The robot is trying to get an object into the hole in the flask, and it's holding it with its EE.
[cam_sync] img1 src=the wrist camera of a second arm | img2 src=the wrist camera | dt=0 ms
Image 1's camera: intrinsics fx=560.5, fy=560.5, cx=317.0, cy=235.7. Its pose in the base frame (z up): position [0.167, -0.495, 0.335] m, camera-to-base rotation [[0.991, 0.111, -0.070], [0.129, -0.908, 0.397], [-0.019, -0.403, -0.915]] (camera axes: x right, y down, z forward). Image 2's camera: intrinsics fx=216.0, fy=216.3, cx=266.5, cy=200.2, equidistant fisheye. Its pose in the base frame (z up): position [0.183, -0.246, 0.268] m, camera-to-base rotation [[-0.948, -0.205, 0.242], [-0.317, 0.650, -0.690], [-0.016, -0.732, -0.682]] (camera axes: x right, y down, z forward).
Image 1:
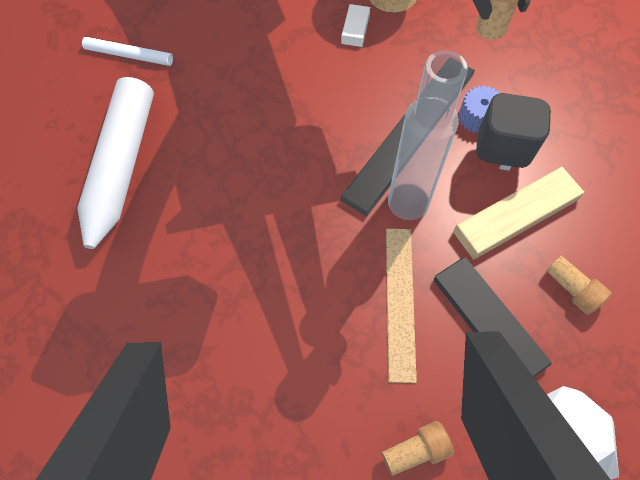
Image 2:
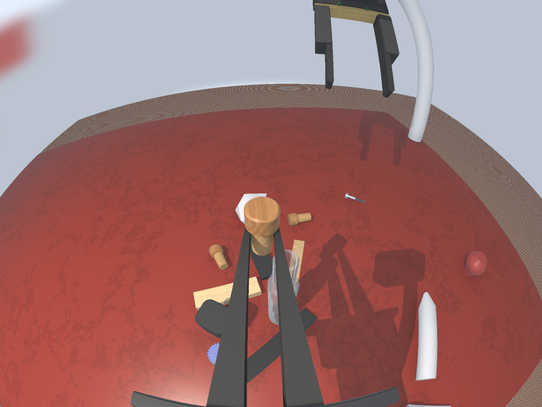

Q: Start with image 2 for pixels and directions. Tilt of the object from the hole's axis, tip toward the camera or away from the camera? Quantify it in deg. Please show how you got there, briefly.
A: If it were straight, the object would be seen about 35° from end-on
It's seen about 35° from end-on
Its top leans 35 - 35 = 0°
Final answer: 0°

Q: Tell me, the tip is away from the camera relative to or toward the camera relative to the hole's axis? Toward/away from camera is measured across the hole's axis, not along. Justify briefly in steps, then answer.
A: Image 2: tip at (262, 247), hole at (286, 260)
Image 1: tip at (491, 27), hole at (446, 66)
Let g be the gap along the axis, d the offset away from image 2's camera, and s the offset to the right in image 2
s ≈ -15.8 mm
In image 2 it looks 6.3 mm out along the axis: 0.52 g + 0.85 d + 0.09 s = 6.3
In image 1 it looks 18.4 mm out along the axis: 0.67 g - 0.67 d - 0.33 s = 18.4
Solving: g = 17.8 mm, d = -1.8 mm
Final answer: toward

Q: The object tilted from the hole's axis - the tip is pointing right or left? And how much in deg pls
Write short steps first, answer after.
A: Tip at (262, 247)
30 mm back along its center line: (262, 213)
If it were straight, that would be at (260, 213)
The difference has a component of 2.1 px right
At about 1.94 px/mm, that's 2.1 / 1.94 = 1.1 mm
Its top leans asin(1.1 / 30) = 2° that way, so its tip points left
Final answer: left, 2°

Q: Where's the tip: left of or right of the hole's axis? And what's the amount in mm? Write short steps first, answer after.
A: Tip at (262, 247), hole at (286, 260)
Gap along the axis ≈ 17.9 mm
Pushed straight in, it lands at (262, 261)
Its miss has a component of 23.2 px left
Scale that way ≈ 1.46 px/mm
Offset = 23.2 / 1.46 = 15.9 mm
Final answer: left, 15.9 mm

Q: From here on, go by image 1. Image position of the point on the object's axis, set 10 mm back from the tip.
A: (497, 9)

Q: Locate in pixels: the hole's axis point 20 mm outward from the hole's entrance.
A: (456, 32)

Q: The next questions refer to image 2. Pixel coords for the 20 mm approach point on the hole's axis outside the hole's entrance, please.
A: (287, 243)

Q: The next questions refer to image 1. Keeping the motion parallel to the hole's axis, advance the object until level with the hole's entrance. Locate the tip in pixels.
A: (480, 58)
